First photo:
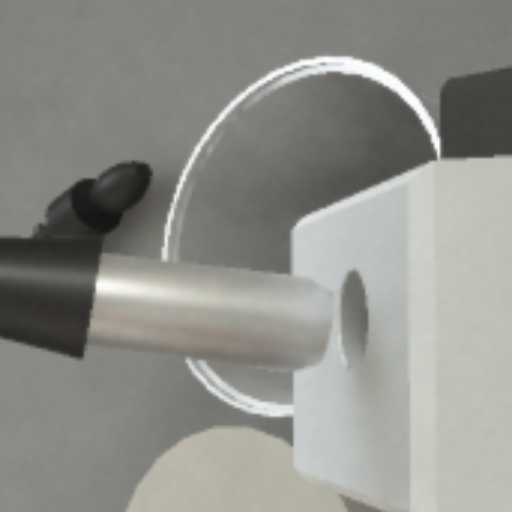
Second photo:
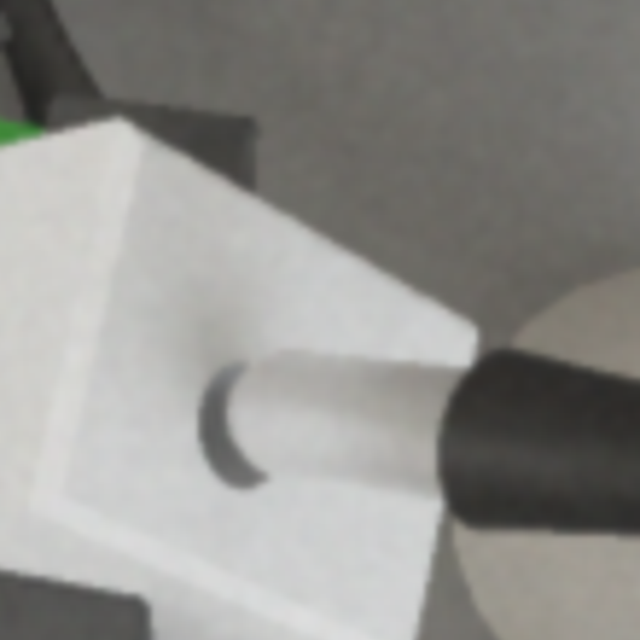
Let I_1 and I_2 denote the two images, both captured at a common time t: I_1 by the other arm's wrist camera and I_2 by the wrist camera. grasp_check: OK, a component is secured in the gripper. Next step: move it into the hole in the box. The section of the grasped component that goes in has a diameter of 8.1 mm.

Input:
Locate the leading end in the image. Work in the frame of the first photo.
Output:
(323, 328)

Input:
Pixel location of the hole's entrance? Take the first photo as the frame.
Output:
(352, 320)

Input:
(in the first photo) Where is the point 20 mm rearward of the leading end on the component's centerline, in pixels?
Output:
(70, 295)

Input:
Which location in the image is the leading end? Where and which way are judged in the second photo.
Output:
(261, 408)

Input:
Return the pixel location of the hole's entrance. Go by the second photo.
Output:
(244, 426)

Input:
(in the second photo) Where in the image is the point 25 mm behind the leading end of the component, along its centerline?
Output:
(601, 454)

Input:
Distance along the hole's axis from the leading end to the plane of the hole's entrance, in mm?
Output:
2.5 mm

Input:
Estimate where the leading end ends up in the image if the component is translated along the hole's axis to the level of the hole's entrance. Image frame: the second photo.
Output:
(232, 411)

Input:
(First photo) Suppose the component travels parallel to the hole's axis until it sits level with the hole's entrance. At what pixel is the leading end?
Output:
(356, 327)

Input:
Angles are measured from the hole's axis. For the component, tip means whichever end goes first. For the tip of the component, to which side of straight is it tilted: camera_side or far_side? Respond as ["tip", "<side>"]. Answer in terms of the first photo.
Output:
["tip", "camera_side"]

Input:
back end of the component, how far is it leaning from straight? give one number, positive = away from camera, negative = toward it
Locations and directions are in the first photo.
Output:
+3°

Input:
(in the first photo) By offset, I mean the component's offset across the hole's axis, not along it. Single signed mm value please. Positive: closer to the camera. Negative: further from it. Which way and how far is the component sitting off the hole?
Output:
1.3

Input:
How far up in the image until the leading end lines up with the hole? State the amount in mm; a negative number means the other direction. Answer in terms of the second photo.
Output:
-1.1

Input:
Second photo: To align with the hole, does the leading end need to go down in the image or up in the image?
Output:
Down
